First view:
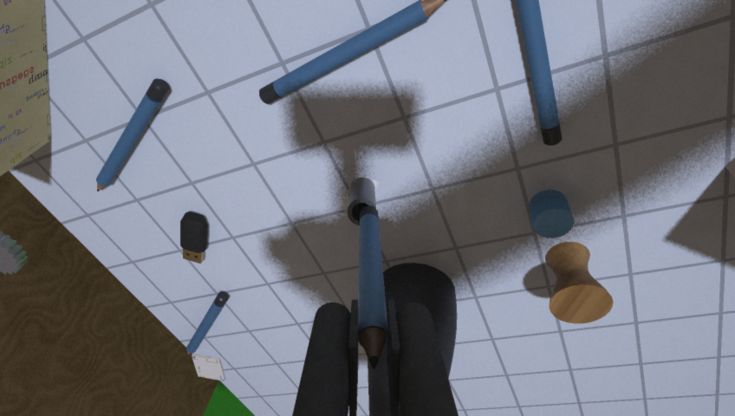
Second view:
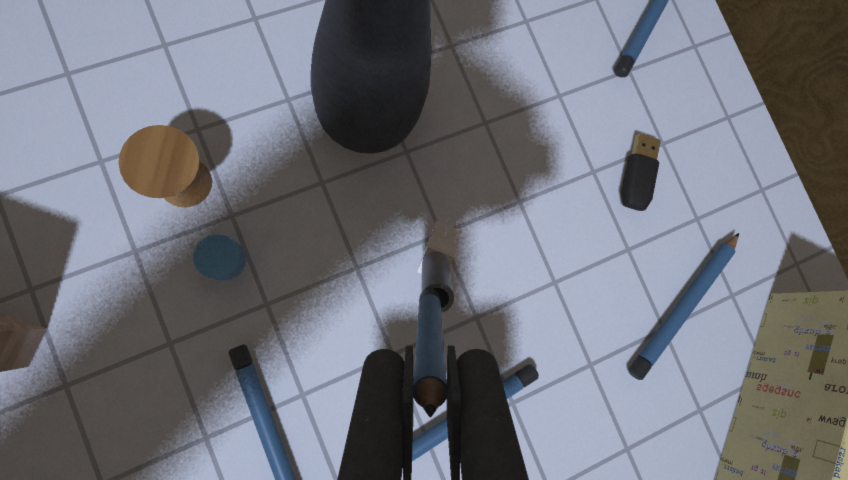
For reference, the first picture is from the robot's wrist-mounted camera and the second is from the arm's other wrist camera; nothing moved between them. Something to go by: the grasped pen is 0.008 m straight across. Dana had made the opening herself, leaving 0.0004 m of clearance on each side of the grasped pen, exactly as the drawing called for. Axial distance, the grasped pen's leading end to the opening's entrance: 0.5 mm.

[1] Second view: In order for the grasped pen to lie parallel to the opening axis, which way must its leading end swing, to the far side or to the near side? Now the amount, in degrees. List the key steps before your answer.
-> If it were straight, the grasped pen would be seen about 21° from end-on
It's seen about 15° from end-on
Its tail end leans 21 - 15 = 6° to the near side, so its leading end points to the far side
=> 6° to the near side

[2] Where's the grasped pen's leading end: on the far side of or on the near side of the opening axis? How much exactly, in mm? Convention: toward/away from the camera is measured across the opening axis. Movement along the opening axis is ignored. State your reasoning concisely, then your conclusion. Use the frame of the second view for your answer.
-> The second view: leading end at (429, 298), opening at (437, 298)
The first view: leading end at (369, 213), opening at (361, 212)
Let g be the gap along the axis, d the offset away from the second view's camera, and s the offset to the right in the second view
s ≈ -3.1 mm
In the second view it looks -0.4 mm out along the axis: 0.36 g + 0.93 d + 0.02 s = -0.4
In the first view it looks 0.4 mm out along the axis: 0.29 g - 0.95 d + 0.09 s = 0.4
Solving: g = 0.5 mm, d = -0.6 mm
=> 0.6 mm to the near side

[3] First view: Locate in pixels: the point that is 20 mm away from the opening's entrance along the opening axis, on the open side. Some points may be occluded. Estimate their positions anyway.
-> (361, 227)

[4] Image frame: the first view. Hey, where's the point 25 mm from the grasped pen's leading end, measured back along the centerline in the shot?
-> (369, 239)

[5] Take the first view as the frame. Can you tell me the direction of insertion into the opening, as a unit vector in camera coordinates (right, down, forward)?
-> [0.00, -0.28, 0.96]

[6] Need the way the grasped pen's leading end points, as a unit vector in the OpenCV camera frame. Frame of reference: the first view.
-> [-0.01, -0.38, 0.93]

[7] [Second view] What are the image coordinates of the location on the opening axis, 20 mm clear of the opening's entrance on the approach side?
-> (439, 319)

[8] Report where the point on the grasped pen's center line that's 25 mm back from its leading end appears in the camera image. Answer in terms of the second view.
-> (429, 317)

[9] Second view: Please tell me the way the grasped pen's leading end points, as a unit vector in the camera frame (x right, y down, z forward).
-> [0.01, -0.15, 0.99]

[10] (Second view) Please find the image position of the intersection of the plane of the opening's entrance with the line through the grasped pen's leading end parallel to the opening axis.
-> (429, 297)

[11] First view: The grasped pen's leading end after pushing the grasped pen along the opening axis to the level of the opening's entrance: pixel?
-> (369, 213)
